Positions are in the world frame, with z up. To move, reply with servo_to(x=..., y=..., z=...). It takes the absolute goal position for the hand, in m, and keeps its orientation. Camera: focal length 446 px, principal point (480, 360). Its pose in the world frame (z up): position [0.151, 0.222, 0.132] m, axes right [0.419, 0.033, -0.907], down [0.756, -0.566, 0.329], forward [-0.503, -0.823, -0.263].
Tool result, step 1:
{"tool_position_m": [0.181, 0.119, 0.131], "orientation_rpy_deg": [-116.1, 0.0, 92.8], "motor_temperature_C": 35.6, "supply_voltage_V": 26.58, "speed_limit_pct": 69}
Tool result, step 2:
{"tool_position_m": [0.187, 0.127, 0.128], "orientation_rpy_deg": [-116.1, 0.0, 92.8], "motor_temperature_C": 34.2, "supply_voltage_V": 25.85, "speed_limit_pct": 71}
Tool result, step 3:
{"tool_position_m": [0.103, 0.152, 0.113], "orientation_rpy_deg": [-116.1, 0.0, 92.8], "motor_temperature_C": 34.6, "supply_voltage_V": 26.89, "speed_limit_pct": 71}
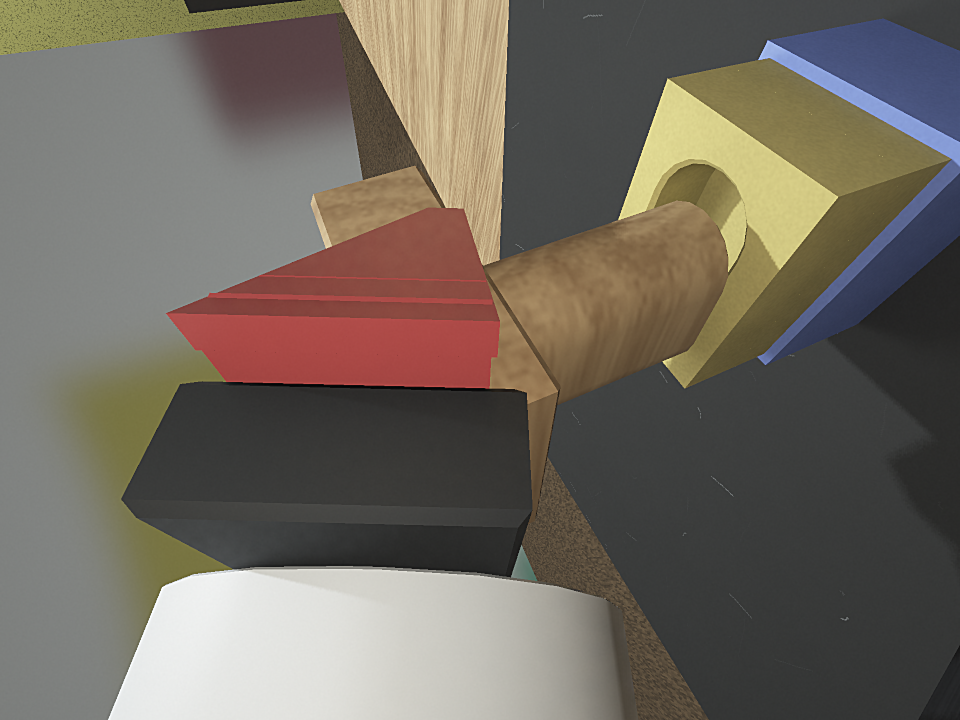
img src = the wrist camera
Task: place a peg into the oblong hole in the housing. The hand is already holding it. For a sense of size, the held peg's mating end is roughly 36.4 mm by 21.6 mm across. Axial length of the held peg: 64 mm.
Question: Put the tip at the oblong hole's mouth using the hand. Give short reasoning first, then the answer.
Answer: Now at [0.103, 0.152, 0.113]
Move by [-0.006, 0.002, -0.004]
x: 0.103 - 0.006 = 0.097
y: 0.152 + 0.002 = 0.154
z: 0.113 - 0.004 = 0.109
Answer: servo_to(x=0.097, y=0.154, z=0.109)

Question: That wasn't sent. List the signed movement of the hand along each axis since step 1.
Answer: [-0.078, 0.033, -0.018]
